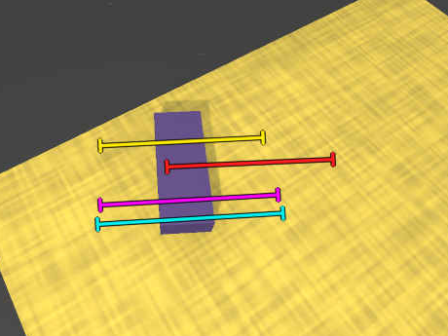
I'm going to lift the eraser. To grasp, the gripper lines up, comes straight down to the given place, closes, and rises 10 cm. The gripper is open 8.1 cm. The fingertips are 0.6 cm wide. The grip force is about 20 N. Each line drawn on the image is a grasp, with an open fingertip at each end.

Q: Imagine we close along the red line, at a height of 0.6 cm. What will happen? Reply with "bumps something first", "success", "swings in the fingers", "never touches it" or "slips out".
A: bumps something first
